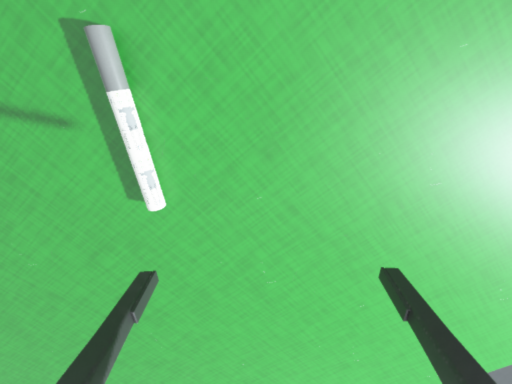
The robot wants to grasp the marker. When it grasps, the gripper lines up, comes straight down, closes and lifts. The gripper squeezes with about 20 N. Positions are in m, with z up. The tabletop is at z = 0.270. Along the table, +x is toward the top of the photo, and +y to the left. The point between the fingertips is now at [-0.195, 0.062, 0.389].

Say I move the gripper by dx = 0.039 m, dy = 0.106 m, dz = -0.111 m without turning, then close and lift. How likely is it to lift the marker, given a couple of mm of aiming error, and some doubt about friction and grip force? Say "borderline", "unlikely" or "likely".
borderline

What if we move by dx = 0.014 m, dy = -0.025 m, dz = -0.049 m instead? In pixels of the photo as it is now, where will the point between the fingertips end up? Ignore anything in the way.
[306, 198]

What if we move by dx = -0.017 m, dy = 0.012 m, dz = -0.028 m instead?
[245, 260]

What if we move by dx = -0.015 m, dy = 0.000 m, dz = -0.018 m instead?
[265, 270]

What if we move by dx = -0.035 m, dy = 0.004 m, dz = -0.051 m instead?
[258, 257]

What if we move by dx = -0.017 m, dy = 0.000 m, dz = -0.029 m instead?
[265, 259]

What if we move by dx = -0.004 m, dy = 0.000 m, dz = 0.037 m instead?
[268, 366]

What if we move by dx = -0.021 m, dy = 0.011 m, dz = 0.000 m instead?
[244, 305]
